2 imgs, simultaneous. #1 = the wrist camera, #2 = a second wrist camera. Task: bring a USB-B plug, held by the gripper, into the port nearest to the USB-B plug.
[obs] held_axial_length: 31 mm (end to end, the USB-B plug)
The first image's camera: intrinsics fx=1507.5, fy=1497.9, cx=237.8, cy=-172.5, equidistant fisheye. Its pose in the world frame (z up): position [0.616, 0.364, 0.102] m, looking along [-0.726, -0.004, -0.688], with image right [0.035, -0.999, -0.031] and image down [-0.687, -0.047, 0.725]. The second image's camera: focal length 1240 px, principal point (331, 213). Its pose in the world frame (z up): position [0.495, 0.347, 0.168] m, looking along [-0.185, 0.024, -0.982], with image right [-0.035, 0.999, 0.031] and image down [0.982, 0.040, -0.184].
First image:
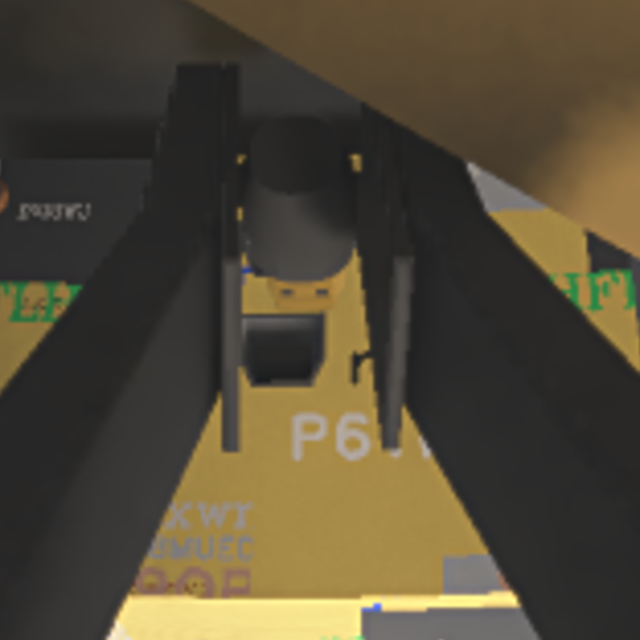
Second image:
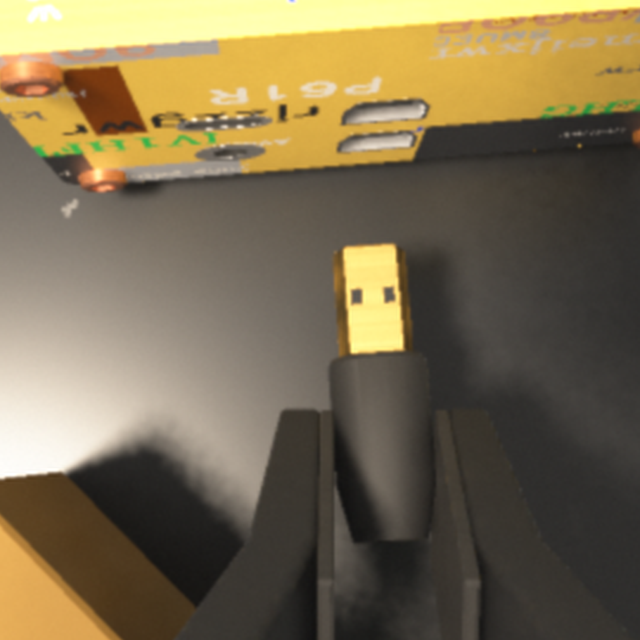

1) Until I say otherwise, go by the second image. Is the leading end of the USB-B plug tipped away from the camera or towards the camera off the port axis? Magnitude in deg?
Away, 6°

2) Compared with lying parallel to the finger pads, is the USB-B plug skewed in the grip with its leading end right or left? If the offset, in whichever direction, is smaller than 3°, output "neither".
Left

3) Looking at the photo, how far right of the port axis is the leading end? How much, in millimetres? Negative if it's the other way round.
-3

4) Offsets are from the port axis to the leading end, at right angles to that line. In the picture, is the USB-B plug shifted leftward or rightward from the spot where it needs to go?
It's shifted leftward.

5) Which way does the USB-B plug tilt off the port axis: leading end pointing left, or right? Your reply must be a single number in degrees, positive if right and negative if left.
1
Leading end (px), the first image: (305, 278)
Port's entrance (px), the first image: (282, 350)
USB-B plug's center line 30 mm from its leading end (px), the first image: (296, 160)
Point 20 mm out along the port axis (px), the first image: (269, 272)
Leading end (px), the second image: (368, 253)
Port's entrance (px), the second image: (385, 111)
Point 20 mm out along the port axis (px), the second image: (403, 286)
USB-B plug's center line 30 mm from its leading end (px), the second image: (389, 529)
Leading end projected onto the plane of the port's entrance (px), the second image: (355, 116)
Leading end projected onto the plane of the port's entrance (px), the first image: (312, 338)
